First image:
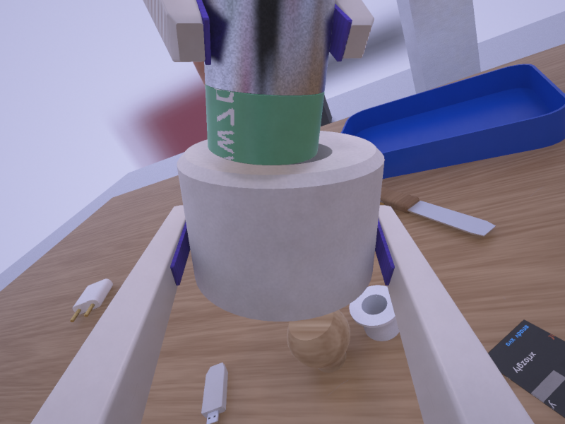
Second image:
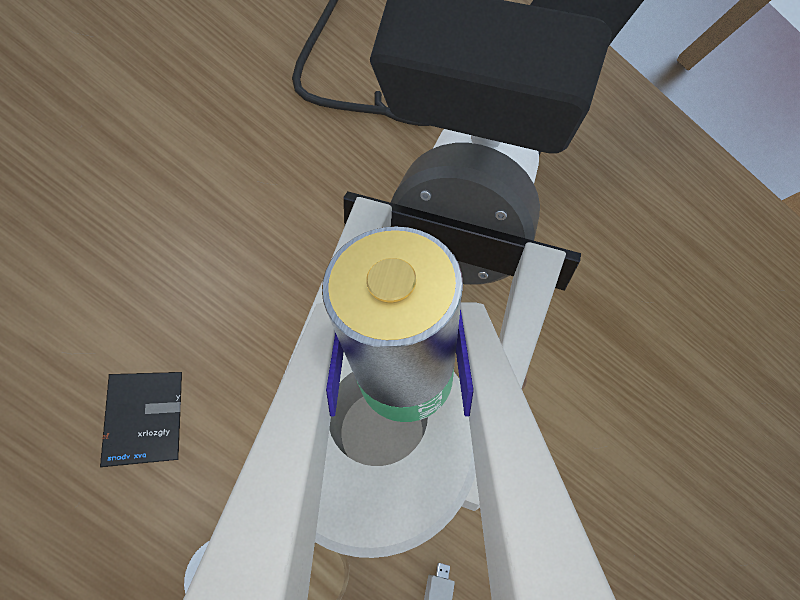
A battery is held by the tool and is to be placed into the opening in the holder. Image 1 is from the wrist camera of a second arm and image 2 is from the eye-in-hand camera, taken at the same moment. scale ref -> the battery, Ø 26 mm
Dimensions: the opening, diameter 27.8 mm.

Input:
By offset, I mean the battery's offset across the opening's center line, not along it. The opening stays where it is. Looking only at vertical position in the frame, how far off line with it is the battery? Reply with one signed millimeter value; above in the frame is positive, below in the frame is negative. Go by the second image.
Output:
+9.5 mm
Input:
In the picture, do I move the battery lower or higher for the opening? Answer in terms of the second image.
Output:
Move it lower in the picture.
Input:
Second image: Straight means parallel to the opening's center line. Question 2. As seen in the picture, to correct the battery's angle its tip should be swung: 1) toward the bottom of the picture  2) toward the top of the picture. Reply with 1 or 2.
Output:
2
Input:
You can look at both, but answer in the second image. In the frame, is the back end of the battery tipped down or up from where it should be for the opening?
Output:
up
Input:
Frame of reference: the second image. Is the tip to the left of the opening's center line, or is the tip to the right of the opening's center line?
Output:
Right
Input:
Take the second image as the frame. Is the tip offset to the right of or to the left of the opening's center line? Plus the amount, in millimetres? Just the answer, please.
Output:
Right, 7.8 mm
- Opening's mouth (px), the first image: (281, 151)
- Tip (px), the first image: (263, 147)
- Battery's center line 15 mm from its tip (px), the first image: (265, 81)
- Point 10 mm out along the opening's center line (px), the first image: (280, 113)
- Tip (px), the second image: (406, 375)
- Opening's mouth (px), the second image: (377, 413)
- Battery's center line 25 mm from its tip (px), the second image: (400, 338)
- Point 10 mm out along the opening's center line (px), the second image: (376, 405)
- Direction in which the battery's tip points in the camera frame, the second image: [0.06, 0.49, 0.87]
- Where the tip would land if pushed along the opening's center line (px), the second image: (405, 379)
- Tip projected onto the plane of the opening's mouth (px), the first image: (264, 162)
